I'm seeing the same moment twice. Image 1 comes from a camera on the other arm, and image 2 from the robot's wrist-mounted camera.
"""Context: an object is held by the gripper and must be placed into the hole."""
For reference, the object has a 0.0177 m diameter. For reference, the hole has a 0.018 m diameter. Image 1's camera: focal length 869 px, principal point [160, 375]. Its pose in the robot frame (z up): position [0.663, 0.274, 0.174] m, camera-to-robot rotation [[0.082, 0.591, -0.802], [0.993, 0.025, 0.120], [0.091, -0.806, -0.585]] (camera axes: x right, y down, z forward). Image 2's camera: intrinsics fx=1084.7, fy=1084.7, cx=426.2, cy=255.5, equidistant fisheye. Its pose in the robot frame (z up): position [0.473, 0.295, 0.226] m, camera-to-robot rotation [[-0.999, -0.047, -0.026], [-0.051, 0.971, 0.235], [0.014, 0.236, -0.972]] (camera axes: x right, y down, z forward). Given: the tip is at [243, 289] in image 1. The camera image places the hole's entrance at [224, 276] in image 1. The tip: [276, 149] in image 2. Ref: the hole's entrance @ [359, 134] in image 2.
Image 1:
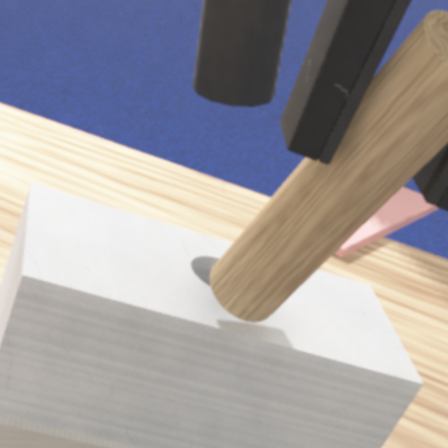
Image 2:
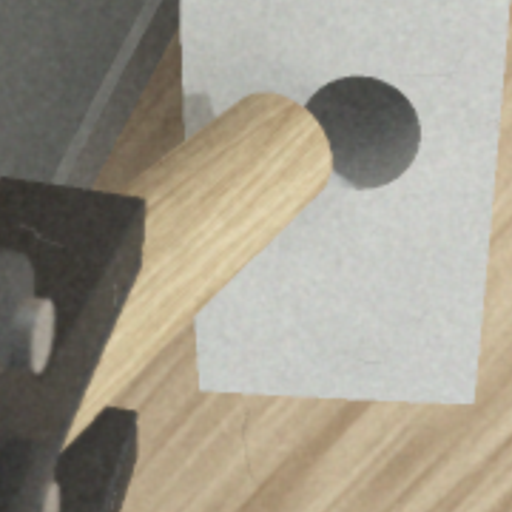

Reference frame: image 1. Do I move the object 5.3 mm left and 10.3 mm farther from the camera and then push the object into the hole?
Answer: No. Swing the object's rear end 12.3 degrees left and 19.9 degrees farther from the camera, pivoting on its tip. Then make that move, and slide it straight in.
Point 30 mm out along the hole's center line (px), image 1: [276, 165]
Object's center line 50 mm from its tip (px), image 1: [377, 145]
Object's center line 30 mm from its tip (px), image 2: [156, 253]
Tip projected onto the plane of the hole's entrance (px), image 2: [279, 139]
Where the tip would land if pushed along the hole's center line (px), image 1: [237, 302]
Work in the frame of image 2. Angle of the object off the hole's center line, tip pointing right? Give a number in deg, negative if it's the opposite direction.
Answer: 21.2
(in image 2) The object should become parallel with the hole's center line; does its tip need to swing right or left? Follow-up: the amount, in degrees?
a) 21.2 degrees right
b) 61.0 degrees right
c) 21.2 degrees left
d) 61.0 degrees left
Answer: c
